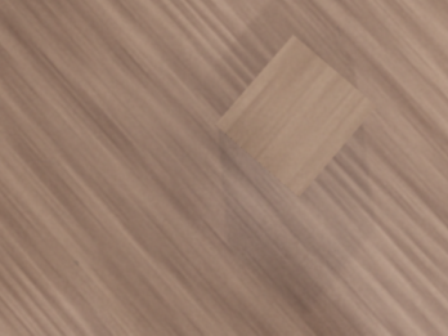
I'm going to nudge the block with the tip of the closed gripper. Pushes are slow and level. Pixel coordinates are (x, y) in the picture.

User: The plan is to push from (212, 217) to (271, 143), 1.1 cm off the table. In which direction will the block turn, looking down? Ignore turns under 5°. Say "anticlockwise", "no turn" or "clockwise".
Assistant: no turn
